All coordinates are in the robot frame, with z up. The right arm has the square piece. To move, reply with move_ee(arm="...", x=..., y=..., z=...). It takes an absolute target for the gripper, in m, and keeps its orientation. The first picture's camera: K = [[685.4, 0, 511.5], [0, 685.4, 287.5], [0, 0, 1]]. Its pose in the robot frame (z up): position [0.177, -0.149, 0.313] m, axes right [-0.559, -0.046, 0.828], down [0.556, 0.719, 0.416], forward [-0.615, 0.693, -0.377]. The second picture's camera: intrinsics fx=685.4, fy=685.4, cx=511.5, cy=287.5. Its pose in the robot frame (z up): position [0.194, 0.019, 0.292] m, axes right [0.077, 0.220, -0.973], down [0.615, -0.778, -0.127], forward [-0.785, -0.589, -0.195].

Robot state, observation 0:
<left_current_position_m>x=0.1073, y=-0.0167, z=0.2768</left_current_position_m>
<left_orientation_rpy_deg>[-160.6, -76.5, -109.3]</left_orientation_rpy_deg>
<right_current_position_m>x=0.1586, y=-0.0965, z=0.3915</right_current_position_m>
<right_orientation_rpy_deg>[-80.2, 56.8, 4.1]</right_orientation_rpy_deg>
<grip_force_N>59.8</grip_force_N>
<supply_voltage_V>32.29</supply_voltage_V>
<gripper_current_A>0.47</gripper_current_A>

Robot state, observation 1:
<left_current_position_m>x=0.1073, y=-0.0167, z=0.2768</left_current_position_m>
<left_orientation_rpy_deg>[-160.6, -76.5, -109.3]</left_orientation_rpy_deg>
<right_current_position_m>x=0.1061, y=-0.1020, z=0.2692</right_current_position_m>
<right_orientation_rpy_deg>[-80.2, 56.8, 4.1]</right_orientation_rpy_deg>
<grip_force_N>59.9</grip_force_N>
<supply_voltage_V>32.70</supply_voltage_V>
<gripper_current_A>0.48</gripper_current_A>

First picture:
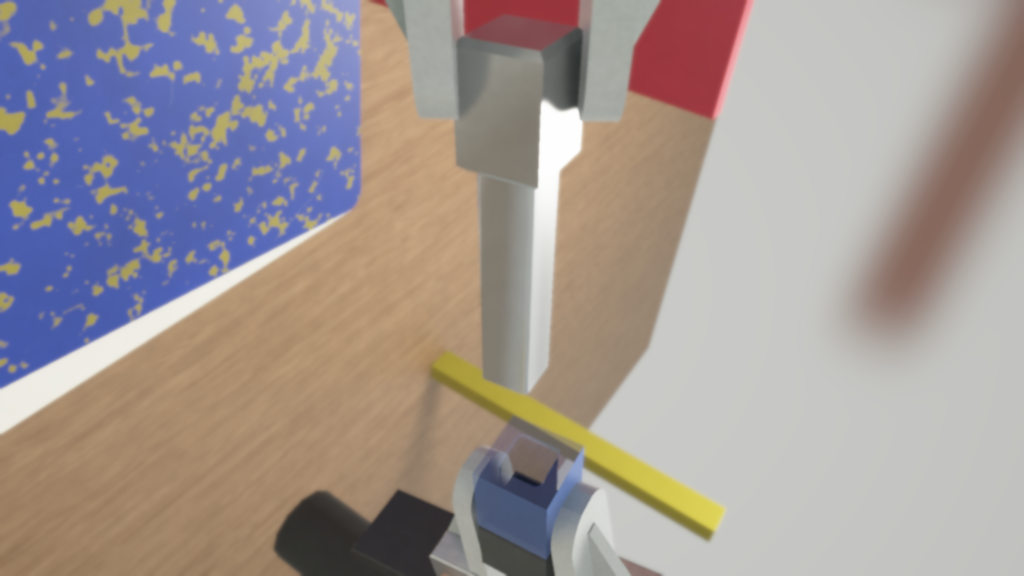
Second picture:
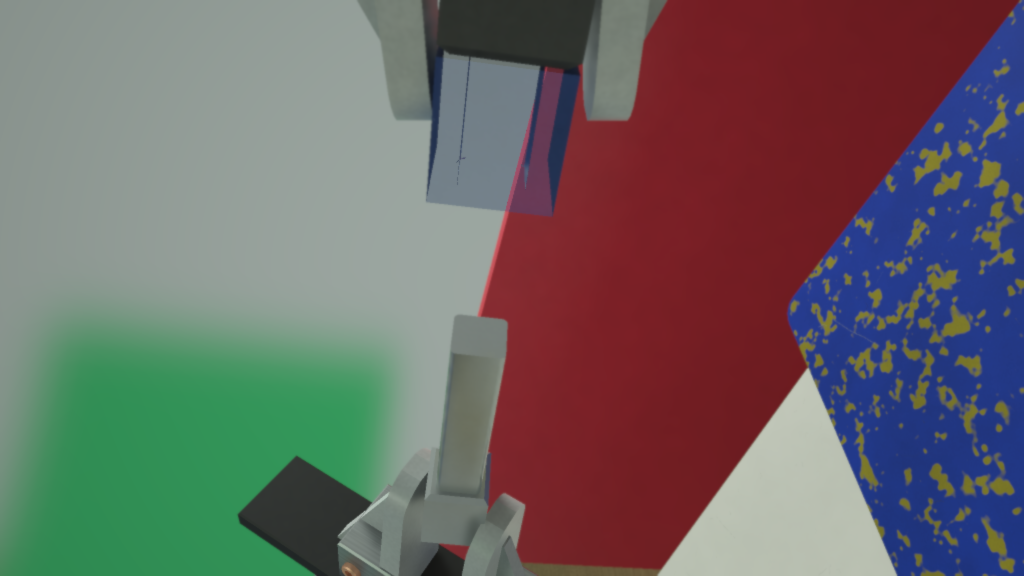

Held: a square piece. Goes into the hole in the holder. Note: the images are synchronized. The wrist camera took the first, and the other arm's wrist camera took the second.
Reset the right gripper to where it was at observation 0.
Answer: move_ee(arm="right", x=0.1586, y=-0.0965, z=0.3915)
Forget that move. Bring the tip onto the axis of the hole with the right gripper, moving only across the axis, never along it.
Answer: move_ee(arm="right", x=0.1041, y=-0.1021, z=0.2704)
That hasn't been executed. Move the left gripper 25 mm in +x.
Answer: move_ee(arm="left", x=0.1323, y=-0.0167, z=0.2768)
